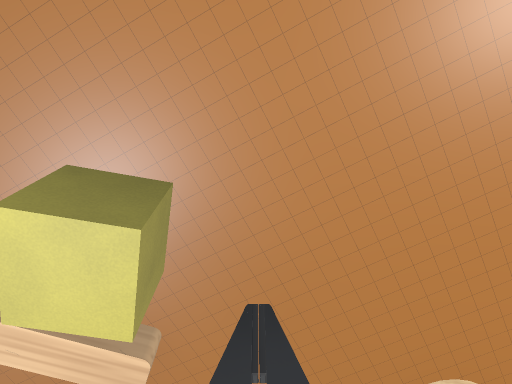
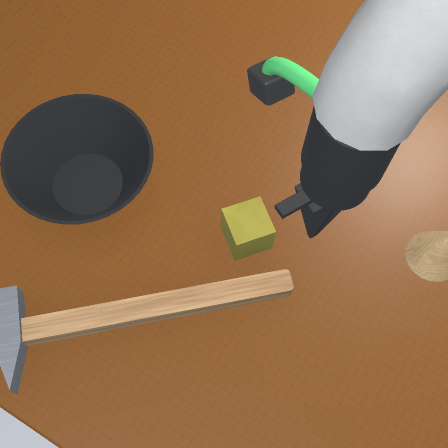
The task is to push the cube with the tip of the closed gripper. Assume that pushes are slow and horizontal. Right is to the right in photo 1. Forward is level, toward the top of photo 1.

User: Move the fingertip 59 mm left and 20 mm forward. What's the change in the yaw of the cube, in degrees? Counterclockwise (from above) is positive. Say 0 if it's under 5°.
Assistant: -49
